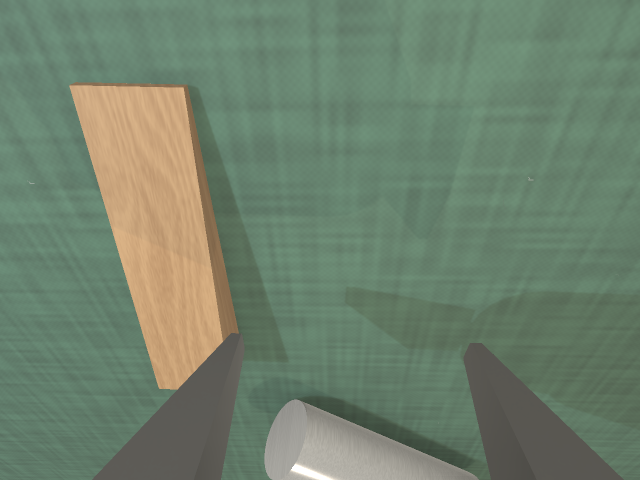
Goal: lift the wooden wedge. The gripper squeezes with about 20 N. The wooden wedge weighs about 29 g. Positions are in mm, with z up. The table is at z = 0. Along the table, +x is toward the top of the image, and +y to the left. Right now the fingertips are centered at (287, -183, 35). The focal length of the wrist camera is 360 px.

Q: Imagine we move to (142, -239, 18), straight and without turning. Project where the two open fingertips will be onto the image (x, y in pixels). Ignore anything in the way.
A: (375, 469) and (492, 474)

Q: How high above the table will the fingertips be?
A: 18 mm

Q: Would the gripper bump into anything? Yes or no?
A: Yes
